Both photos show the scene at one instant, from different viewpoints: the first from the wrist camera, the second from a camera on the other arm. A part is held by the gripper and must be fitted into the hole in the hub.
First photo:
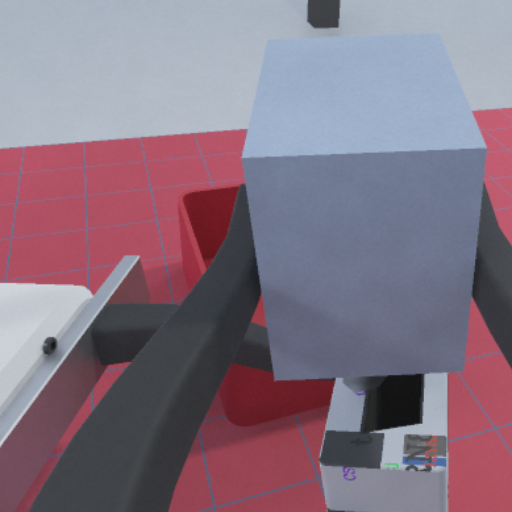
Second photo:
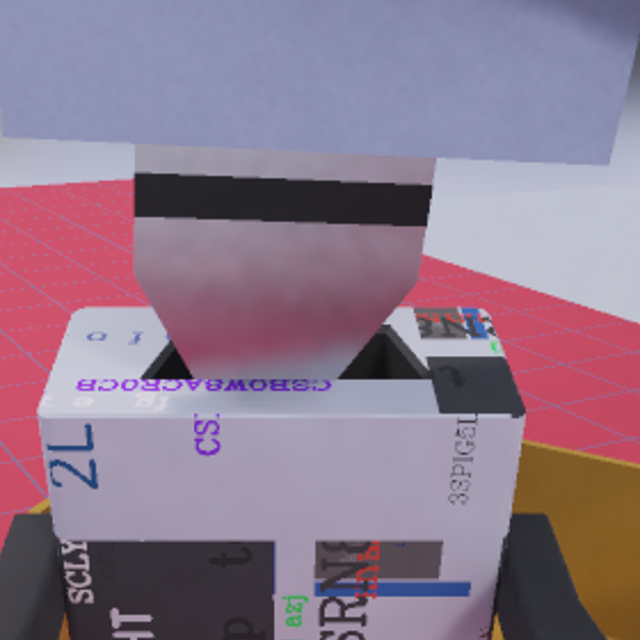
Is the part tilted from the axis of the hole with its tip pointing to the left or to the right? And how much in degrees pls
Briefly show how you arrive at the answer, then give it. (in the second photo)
Tip at [261, 368]
30 mm back along its center line: [287, 48]
If it were straight, that would be at [259, 51]
The difference has a component of 27.8 px to the right
At about 11.55 px/mm, that's 27.8 / 11.55 = 2.4 mm
Its tail end leans asin(2.4 / 30) = 5° that way, so its tip points to the left
So: left, 5°

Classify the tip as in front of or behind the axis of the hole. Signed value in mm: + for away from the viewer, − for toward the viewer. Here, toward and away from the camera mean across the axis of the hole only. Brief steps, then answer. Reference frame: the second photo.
The second photo: tip at [261, 368], hole at [286, 350]
The first photo: tip at [365, 368], hole at [395, 382]
Let g be the gap along the axis, d the offset away from the second photo's camera, and s the offset to the right in the second photo
s ≈ -2.6 mm
In the second photo it looks -1.8 mm out along the axis: 0.9 g + 0.43 d + 0.01 s = -1.8
In the first photo it looks -7.0 mm across the axis (right is positive): 0.99 d - 0.12 s = -7.0
Solving: g = 1.6 mm, d = -7.4 mm
So: -7.4

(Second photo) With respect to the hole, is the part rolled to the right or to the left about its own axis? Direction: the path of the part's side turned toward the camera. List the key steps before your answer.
Across its tip, its midline runs from [192, 367] to [328, 369]
Matched to the hole, that would run from [192, 363] to [330, 373]
So it's rolled about 9° to the right
So: right

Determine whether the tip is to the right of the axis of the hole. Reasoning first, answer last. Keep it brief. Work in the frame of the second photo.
Tip at [261, 368], hole at [286, 350]
Gap along the axis ≈ 1.5 mm
Pushed straight in, it lands at [261, 382]
Its miss has a component of 25.1 px to the left
Scale that way ≈ 9.5 px/mm
Offset = 25.1 / 9.5 = 2.6 mm
So: no

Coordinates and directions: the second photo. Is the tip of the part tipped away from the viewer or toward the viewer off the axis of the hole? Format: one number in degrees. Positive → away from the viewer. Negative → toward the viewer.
-4

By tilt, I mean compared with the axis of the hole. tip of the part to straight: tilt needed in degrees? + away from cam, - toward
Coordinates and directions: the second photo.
+4°
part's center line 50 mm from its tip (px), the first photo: [361, 193]
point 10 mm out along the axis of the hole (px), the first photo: [393, 350]
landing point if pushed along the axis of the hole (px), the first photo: [366, 372]
